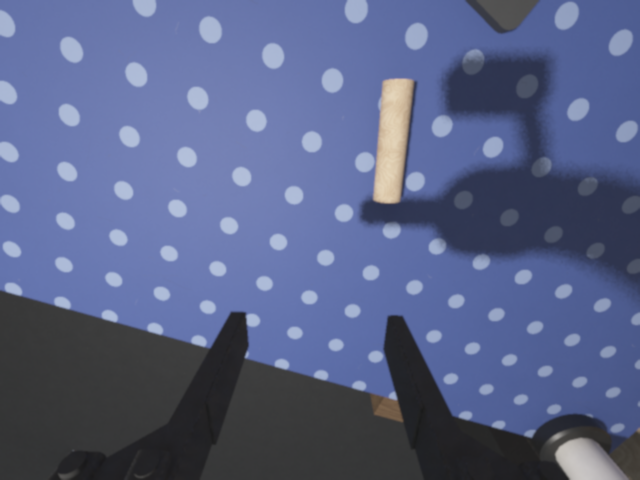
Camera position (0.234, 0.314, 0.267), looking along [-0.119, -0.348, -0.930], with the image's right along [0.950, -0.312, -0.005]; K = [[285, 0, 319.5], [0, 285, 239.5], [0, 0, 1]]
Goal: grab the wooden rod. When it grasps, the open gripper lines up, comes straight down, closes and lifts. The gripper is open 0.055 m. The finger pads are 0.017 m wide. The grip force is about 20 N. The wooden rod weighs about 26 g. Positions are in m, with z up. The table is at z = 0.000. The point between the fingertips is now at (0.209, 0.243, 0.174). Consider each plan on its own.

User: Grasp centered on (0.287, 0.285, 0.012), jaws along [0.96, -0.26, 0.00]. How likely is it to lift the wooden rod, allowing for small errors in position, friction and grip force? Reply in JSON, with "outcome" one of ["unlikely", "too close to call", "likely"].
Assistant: {"outcome": "likely"}

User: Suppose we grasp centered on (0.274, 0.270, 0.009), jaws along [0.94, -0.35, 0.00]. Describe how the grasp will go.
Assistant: It's held firmly, and lifts cleanly.

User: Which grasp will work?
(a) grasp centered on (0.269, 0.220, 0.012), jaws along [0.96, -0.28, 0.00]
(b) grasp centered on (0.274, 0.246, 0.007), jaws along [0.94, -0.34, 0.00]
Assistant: (b)

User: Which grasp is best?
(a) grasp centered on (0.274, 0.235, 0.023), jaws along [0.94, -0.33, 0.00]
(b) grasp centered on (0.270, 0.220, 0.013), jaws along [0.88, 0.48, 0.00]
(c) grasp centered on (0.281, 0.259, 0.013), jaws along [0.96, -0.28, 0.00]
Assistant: (c)

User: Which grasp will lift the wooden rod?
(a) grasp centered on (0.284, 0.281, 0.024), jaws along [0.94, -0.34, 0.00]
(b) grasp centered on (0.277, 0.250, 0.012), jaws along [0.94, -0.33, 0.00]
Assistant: (b)

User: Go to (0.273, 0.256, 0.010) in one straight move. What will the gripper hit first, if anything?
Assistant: Nothing

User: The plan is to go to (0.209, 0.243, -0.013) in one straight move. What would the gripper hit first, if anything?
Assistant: The table
